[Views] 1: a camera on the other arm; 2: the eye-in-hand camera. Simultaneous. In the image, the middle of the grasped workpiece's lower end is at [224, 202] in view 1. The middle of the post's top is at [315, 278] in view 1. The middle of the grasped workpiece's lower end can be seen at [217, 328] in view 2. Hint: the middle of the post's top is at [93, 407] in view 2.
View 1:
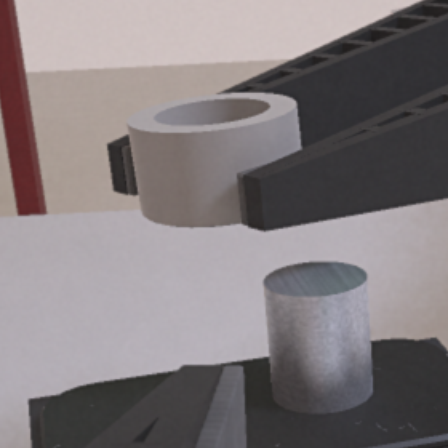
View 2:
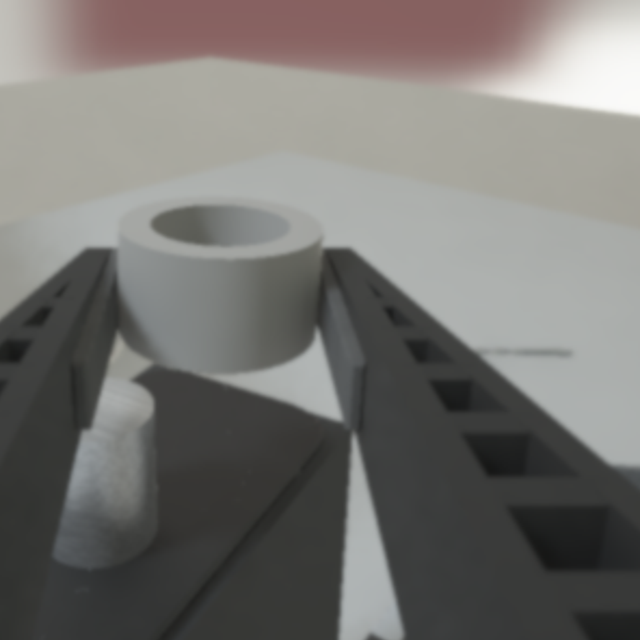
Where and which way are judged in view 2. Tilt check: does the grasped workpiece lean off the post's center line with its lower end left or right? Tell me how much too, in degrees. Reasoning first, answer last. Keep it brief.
Lower end at [217, 328]
10 mm back along its center line: [219, 268]
If it were straight, that would be at [217, 268]
The difference has a component of 1.8 px right
At about 6.58 px/mm, that's 1.8 / 6.58 = 0.3 mm
Its upper end leans asin(0.3 / 10) = 2° that way, so its lower end points left
Answer: 2 degrees left

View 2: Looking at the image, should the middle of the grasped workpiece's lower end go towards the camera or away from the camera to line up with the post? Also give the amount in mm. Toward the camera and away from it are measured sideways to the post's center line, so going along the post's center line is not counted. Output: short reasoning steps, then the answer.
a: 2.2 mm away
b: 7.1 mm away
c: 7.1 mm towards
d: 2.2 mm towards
View 2: lower end at [217, 328], post at [93, 407]
View 1: lower end at [224, 202], post at [315, 278]
Let g be the gap along the axis, d the offset away from view 2's camera, and s the offset to the right in view 2
s ≈ 19.7 mm
In view 2 it looks 10.3 mm out along the axis: 0.85 g + 0.52 d - 0.05 s = 10.3
In view 1 it looks 15.2 mm out along the axis: 0.94 g - 0.25 d + 0.23 s = 15.2
Solving: g = 11.9 mm, d = 2.2 mm
Answer: d

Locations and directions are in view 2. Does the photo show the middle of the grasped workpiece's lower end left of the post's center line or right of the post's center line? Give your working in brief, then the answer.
Lower end at [217, 328], post at [93, 407]
Gap along the axis ≈ 11.9 mm
Pushed straight on, it lands at [217, 395]
Its miss has a component of 124.6 px right
Scale that way ≈ 6.33 px/mm
Offset = 124.6 / 6.33 = 19.7 mm
Answer: Right
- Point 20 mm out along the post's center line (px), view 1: [308, 171]
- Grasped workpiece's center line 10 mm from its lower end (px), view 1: [217, 149]
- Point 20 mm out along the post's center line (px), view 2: [86, 289]
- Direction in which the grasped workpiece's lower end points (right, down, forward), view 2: [-0.03, 0.95, 0.31]
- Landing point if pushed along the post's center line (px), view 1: [230, 262]
